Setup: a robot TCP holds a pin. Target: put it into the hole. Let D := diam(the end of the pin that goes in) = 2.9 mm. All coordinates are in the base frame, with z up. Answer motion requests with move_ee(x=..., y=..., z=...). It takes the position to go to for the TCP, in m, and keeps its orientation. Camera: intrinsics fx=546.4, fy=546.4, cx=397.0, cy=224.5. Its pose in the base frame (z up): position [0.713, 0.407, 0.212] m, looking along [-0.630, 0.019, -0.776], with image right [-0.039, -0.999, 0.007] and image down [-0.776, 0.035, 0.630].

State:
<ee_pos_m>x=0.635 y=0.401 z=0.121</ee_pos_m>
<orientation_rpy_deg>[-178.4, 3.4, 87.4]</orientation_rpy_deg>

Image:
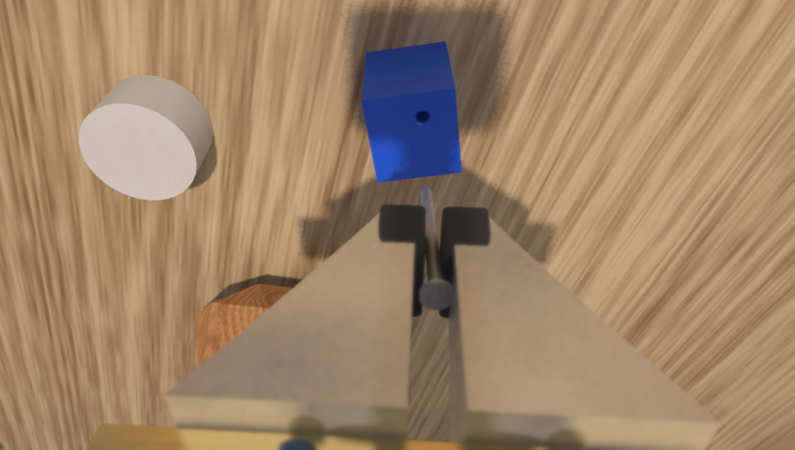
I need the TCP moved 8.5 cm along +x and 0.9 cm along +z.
move_ee(x=0.720, y=0.401, z=0.130)
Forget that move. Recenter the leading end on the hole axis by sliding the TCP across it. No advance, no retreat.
move_ee(x=0.641, y=0.401, z=0.121)
